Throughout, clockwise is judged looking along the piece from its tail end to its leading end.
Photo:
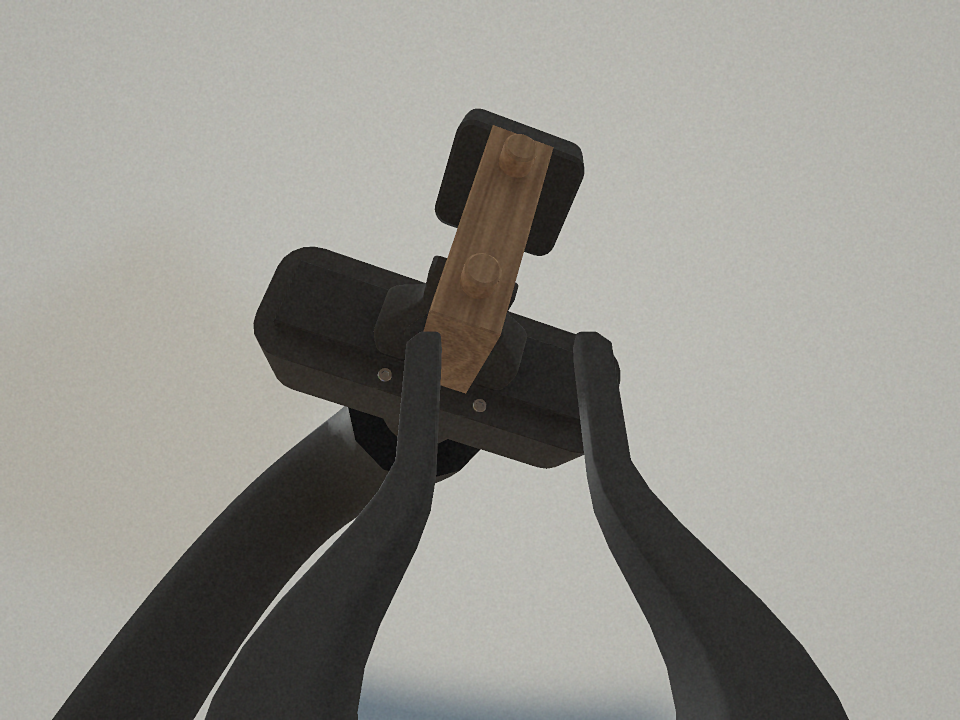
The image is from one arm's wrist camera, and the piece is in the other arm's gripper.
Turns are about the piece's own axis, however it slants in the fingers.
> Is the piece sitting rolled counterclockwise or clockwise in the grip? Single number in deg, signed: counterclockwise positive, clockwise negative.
0
